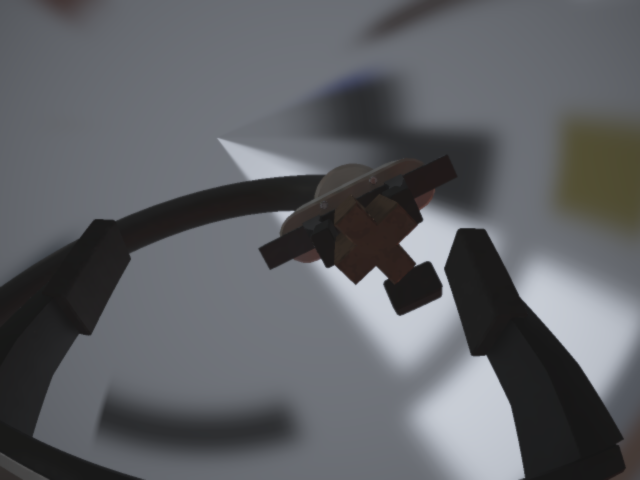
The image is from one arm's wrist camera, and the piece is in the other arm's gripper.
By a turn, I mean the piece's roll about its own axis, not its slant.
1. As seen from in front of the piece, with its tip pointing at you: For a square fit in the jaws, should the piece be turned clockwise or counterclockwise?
clockwise
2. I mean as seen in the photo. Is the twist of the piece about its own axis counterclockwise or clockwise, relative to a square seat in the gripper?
counterclockwise
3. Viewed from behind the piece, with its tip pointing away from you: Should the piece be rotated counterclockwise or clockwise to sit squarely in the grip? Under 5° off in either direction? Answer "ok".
counterclockwise
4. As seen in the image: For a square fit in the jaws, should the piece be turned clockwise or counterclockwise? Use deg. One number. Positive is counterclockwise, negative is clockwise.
-18.6
